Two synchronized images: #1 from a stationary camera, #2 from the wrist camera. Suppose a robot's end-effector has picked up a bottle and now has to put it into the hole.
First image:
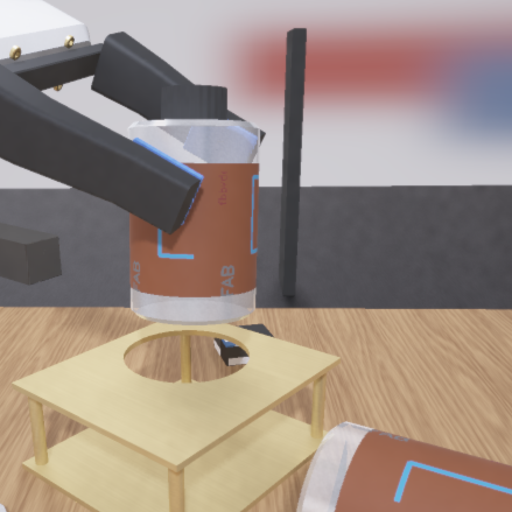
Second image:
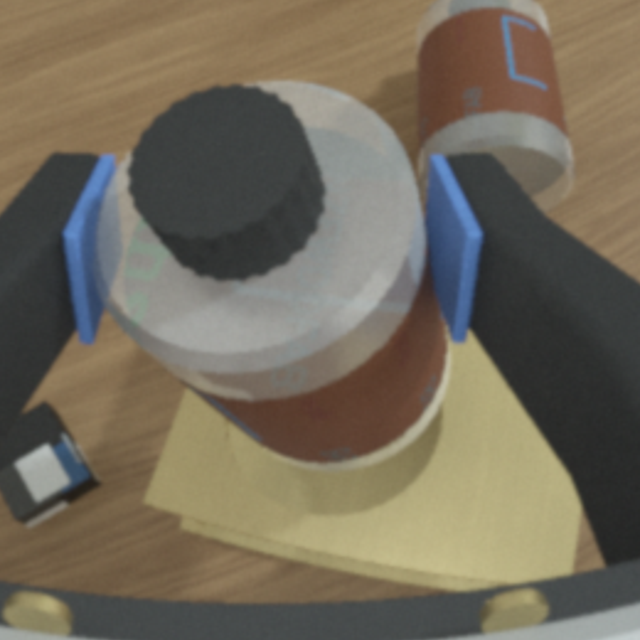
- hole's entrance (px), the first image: [186, 354]
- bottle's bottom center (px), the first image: [192, 311]
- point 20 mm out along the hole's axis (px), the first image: [185, 307]
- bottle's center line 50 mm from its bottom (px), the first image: [193, 179]
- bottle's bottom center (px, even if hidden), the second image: [338, 366]
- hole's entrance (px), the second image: [333, 413]
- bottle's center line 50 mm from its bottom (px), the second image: [278, 267]
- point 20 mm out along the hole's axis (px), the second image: [327, 385]
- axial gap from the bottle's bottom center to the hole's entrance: 19.9 mm
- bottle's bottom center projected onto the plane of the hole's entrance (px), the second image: [343, 396]
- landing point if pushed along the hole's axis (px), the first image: [193, 358]
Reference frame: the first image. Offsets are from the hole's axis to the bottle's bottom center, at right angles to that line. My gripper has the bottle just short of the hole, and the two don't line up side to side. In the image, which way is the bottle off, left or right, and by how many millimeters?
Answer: Right, 2.8 mm
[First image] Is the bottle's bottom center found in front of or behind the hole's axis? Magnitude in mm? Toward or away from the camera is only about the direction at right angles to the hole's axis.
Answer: in front, 4.2 mm
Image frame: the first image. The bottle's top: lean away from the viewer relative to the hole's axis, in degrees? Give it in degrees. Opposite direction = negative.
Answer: 8
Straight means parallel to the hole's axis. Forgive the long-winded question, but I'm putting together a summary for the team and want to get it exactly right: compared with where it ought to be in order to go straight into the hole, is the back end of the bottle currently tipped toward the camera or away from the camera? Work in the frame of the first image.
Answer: Away
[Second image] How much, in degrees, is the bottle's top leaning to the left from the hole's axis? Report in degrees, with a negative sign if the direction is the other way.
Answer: 8
